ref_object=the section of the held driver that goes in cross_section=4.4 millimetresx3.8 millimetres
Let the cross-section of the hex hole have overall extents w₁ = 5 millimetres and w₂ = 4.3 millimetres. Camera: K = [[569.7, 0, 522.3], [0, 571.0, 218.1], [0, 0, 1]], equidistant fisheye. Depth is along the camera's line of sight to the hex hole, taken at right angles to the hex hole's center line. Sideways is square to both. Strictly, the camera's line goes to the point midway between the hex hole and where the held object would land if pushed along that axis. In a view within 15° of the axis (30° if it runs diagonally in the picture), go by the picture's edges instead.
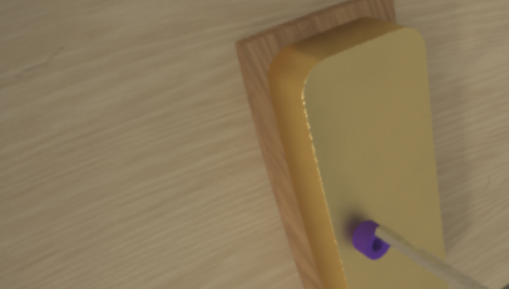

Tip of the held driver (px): (380, 230)
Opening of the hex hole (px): (378, 244)
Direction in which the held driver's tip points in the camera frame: [-0.78, -0.39, 0.49]
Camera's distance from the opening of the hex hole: 16.6 cm
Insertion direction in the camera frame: [-0.78, -0.39, 0.49]
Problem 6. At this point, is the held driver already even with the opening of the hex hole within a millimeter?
Yes
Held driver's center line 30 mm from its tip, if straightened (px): (455, 278)
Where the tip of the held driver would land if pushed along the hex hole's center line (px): (379, 230)
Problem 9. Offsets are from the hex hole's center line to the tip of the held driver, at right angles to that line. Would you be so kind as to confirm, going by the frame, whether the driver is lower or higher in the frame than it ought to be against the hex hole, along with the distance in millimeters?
Higher, 3.5 mm
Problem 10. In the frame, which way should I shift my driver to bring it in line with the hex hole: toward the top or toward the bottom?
bottom
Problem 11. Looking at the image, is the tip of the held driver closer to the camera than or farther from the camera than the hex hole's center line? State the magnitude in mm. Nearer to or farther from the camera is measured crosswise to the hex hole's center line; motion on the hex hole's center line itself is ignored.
Closer, 3.0 mm
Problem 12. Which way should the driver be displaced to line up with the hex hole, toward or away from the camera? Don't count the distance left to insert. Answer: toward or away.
away
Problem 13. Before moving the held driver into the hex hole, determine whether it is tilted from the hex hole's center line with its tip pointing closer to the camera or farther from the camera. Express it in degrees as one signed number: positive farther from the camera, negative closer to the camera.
0
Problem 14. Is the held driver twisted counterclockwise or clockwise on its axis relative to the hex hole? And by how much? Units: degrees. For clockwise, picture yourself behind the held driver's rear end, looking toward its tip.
Unclear from this view: somewhere between 8 degrees clockwise and 22 degrees counterclockwise. A closer look or another angle would help.
